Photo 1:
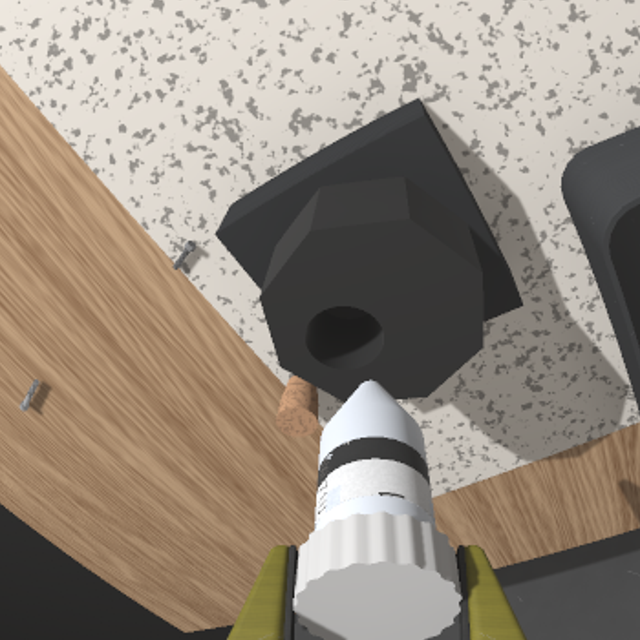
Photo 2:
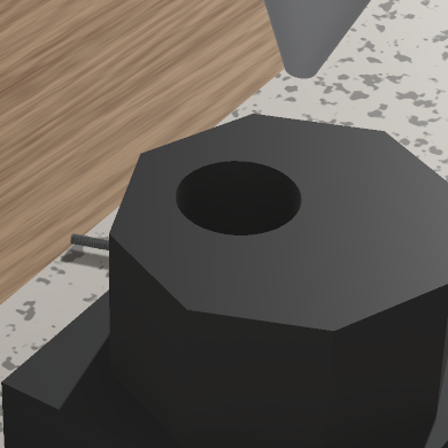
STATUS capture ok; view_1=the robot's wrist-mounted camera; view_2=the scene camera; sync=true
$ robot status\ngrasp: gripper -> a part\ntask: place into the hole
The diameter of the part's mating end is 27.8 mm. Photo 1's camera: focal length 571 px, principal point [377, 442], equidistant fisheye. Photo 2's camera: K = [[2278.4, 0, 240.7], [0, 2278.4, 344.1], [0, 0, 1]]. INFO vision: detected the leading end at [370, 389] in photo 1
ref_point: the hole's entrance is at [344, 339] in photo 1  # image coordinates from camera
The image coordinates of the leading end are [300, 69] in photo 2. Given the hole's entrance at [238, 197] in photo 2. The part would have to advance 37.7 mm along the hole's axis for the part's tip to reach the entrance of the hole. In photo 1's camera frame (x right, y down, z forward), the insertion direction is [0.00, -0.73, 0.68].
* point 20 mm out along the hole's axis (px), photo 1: [341, 374]
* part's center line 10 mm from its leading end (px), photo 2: [307, 29]
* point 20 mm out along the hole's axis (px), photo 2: [241, 124]
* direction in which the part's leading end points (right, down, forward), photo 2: [-0.13, 0.77, 0.62]
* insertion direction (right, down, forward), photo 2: [-0.03, 0.77, 0.64]
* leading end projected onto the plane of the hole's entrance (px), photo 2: [292, 211]
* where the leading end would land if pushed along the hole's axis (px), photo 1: [371, 319]
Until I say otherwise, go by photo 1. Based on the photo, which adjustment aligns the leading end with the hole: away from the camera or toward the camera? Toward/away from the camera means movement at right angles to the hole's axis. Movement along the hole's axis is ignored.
away
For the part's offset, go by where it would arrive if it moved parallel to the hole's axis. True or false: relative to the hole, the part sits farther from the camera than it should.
False
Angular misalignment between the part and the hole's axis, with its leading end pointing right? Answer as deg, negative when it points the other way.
-1
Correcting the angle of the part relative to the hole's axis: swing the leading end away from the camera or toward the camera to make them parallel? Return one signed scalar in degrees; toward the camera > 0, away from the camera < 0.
6
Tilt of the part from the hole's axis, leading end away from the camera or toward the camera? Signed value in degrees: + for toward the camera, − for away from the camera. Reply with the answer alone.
-6
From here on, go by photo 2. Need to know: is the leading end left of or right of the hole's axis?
right
